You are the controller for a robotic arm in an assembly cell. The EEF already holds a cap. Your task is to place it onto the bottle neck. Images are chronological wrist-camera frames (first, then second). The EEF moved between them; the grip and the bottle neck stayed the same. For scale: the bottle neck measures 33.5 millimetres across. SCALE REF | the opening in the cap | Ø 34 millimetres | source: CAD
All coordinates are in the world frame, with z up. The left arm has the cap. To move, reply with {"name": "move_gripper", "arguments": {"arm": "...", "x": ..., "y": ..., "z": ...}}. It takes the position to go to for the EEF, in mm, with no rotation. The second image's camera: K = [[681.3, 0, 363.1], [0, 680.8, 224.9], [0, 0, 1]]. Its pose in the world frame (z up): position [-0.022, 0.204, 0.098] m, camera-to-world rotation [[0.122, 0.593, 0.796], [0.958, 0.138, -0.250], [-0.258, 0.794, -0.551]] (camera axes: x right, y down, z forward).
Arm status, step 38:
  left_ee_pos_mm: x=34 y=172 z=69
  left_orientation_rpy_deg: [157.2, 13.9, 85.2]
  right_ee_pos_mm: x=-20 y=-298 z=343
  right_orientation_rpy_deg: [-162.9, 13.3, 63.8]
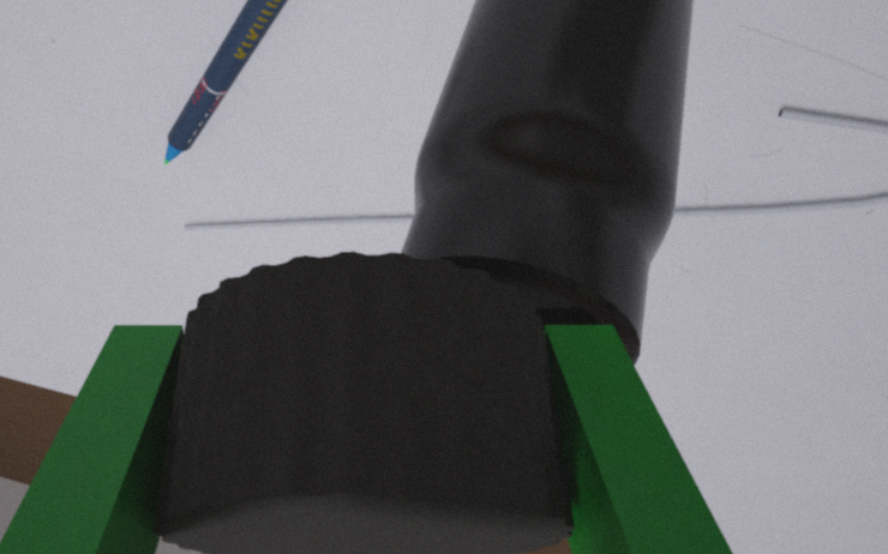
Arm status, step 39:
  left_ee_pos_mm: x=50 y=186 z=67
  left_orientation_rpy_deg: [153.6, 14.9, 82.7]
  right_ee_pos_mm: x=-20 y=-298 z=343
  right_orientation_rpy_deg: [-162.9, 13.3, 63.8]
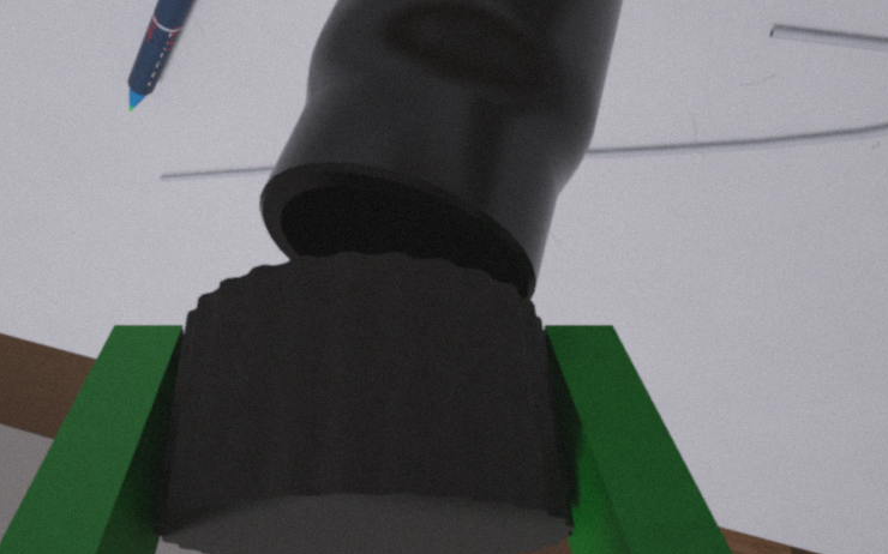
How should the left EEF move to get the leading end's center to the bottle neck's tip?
{"name": "move_gripper", "arguments": {"arm": "left", "x": 47, "y": 187, "z": 58}}

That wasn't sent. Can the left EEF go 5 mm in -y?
{"name": "move_gripper", "arguments": {"arm": "left", "x": 50, "y": 181, "z": 67}}
